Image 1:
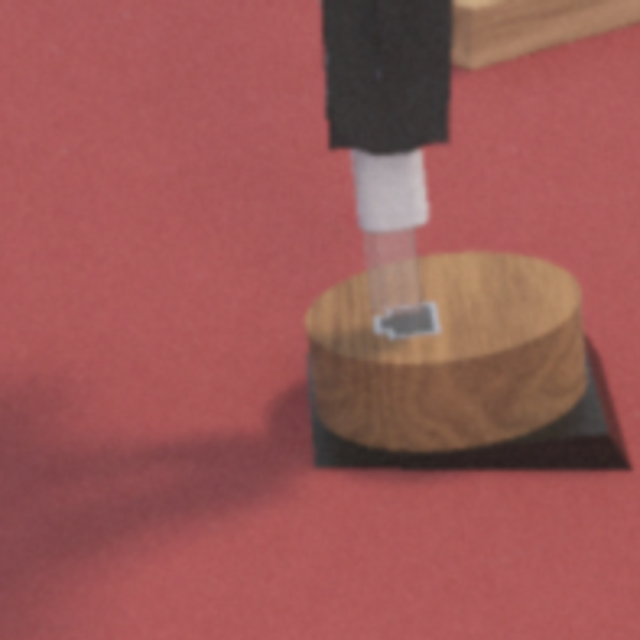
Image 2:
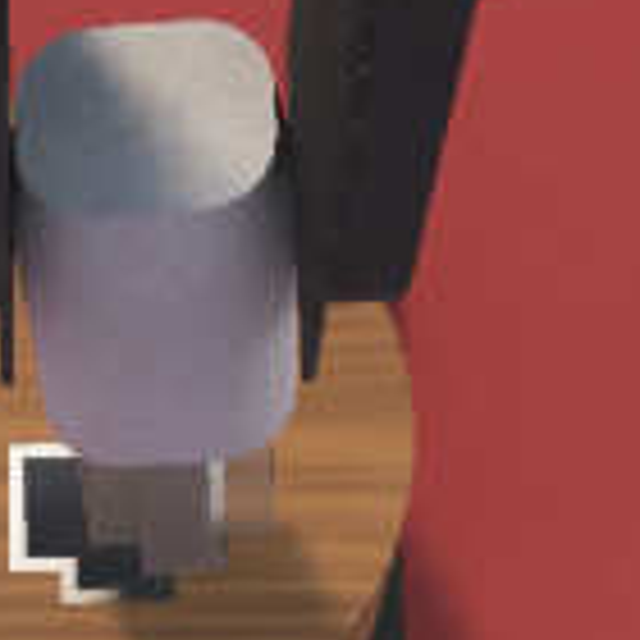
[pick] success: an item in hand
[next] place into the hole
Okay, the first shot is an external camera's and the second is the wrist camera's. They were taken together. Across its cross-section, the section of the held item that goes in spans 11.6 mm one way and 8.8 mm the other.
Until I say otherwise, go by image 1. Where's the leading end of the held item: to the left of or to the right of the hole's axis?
Left
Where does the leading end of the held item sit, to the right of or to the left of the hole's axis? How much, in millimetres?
Left, 1.5 mm
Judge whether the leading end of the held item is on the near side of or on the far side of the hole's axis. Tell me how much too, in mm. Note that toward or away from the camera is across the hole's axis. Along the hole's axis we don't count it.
Near side, 4.0 mm
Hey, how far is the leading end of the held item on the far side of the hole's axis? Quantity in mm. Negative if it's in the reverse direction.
-4.0
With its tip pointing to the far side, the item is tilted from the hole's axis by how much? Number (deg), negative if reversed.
-5
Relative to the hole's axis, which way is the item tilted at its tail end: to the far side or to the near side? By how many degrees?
Far side, 5°
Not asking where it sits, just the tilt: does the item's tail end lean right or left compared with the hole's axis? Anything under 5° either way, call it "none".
none
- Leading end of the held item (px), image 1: (402, 305)
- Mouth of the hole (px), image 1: (412, 320)
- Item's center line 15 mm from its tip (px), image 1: (393, 221)
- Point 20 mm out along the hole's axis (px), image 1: (401, 212)
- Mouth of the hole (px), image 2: (116, 506)
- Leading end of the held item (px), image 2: (181, 494)
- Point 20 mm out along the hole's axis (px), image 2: (123, 346)
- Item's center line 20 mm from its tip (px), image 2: (165, 328)
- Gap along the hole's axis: 4.7 mm
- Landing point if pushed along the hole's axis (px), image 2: (178, 527)
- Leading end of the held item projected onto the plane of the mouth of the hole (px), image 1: (405, 330)
